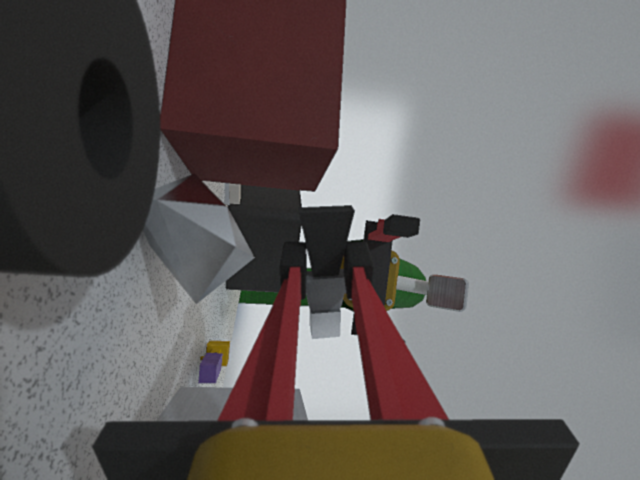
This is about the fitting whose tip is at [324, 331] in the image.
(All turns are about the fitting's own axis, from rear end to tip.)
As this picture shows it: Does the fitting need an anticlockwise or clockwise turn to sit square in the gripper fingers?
Clockwise
